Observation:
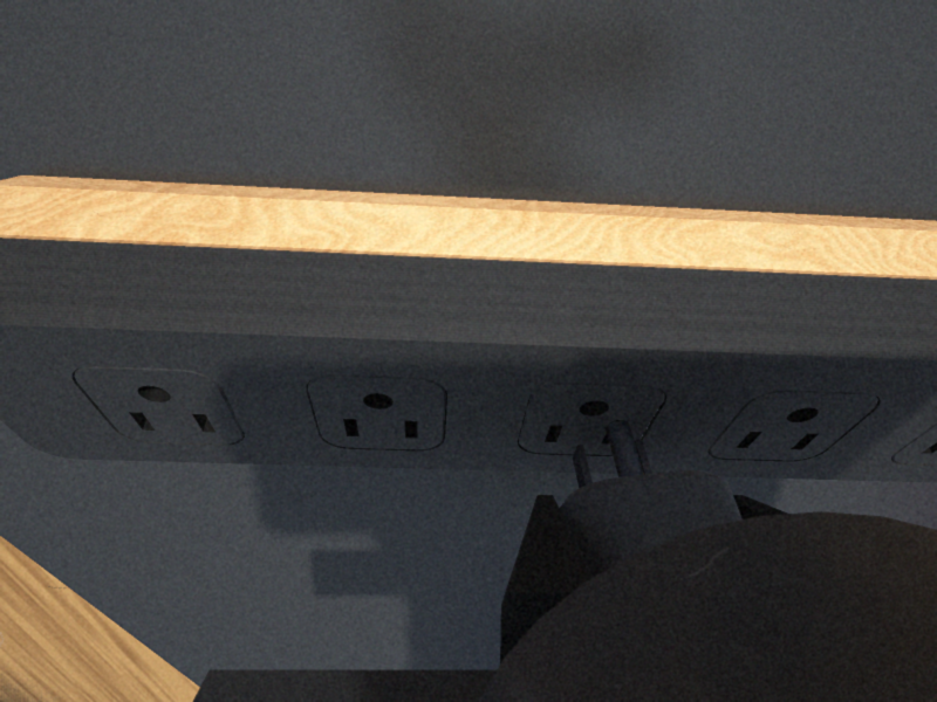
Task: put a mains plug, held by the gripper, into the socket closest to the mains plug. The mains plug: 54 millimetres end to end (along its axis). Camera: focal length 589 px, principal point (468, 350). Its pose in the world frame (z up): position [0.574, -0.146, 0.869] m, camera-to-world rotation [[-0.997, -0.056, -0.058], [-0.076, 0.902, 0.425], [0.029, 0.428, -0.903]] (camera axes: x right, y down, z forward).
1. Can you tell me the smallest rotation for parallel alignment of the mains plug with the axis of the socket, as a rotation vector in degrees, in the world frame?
[2, 6, -3]
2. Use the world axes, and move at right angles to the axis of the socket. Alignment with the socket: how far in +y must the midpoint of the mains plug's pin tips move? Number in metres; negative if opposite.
-0.0012
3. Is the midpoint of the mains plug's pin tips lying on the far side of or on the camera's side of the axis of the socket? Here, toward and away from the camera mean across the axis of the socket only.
Far side
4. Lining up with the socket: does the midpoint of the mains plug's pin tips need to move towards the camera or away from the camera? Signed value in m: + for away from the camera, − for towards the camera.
-0.0030
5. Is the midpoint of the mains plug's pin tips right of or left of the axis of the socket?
Right
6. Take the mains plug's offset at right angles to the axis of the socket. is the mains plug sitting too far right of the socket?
yes
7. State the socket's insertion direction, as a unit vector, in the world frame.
[0.01, -0.47, -0.89]
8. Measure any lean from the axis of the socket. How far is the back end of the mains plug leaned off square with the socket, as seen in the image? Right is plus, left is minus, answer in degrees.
5°
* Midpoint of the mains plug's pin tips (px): (610, 437)
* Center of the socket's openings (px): (587, 423)
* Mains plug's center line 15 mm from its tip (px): (629, 506)
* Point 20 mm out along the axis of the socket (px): (600, 514)
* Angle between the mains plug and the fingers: 39 deg
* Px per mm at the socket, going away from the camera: 2.4
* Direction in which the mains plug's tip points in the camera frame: [-0.11, -0.82, 0.57]
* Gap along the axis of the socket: 0.0024 m
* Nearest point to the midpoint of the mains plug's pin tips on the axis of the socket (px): (589, 433)
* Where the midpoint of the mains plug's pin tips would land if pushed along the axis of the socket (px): (609, 427)
